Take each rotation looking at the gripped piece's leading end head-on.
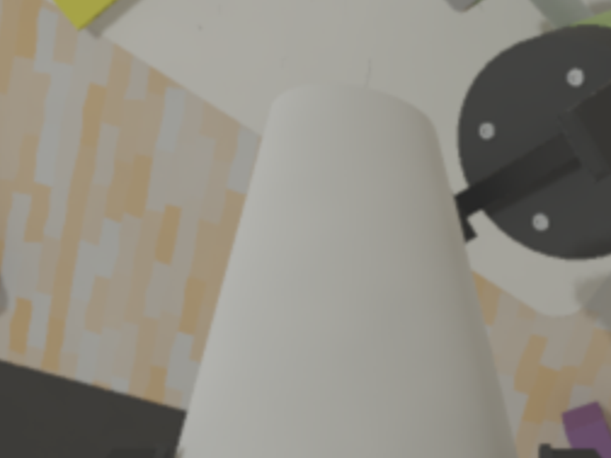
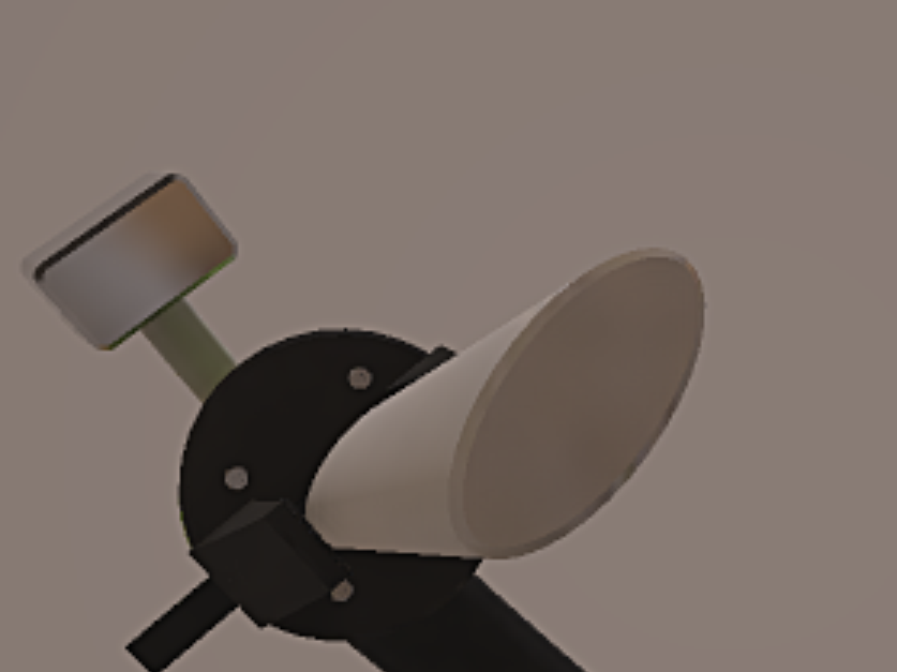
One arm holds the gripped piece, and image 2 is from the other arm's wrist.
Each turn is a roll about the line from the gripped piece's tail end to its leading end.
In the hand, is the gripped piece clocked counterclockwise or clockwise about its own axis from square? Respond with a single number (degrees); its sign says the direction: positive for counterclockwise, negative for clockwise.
11

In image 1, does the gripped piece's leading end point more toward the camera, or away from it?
away
